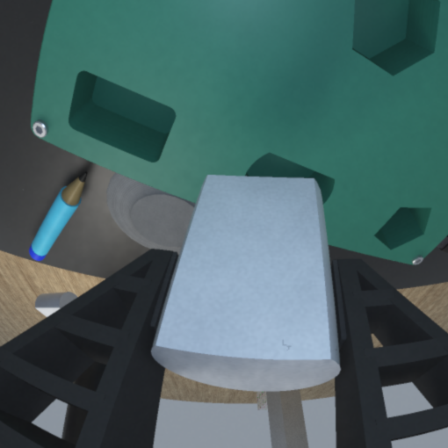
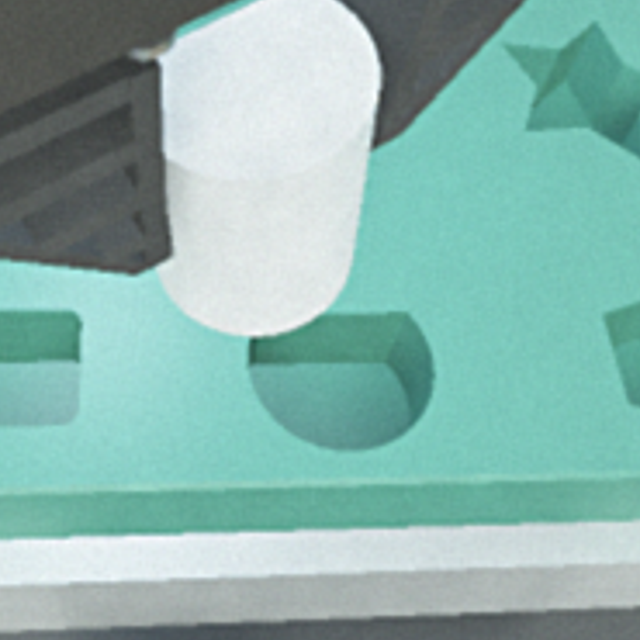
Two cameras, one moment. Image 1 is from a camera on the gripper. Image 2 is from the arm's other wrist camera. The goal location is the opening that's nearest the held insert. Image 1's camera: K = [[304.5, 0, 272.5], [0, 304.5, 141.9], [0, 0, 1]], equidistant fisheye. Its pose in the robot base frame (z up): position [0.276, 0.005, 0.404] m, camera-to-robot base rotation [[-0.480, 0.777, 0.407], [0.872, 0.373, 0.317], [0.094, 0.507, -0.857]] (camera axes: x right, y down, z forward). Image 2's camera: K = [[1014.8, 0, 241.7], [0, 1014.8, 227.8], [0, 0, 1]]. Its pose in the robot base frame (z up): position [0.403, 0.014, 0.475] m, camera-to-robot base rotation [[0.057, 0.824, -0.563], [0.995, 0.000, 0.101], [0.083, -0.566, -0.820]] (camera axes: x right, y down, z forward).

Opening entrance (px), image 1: (289, 187)
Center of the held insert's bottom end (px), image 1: (260, 204)
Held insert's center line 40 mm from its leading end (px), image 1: (245, 368)
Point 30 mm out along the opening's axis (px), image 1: (304, 257)
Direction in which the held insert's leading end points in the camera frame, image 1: [0.04, -0.52, 0.85]
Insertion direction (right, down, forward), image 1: [-0.09, -0.51, 0.86]
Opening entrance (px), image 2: (341, 361)
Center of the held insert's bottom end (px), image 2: (253, 244)
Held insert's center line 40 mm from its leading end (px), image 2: (249, 76)
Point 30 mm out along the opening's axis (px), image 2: (375, 265)
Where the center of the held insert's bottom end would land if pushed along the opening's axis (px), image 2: (240, 322)
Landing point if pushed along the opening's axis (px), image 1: (255, 151)
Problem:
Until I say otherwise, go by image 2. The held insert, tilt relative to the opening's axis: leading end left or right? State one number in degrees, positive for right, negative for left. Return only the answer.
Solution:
4.7
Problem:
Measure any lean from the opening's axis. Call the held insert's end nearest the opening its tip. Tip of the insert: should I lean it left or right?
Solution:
Left.
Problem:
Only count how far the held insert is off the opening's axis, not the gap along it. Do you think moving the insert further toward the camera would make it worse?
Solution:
No
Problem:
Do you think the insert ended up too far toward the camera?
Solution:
No
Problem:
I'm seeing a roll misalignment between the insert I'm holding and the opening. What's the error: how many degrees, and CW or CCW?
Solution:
28.2° CCW
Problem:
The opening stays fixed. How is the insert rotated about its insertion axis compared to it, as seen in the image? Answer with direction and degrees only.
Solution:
counterclockwise 28.2 degrees
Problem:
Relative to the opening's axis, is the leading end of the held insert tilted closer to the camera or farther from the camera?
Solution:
Farther
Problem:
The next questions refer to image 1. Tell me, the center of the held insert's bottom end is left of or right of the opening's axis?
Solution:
Left
